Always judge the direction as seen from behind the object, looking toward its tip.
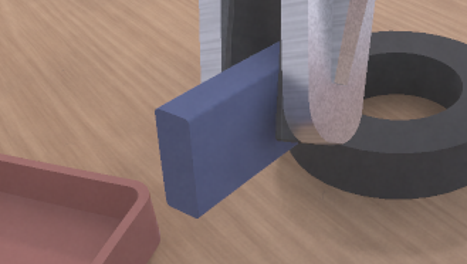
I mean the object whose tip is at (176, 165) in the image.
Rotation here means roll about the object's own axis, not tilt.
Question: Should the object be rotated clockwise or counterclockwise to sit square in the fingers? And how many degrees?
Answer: 19° clockwise

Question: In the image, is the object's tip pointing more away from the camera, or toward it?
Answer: Toward
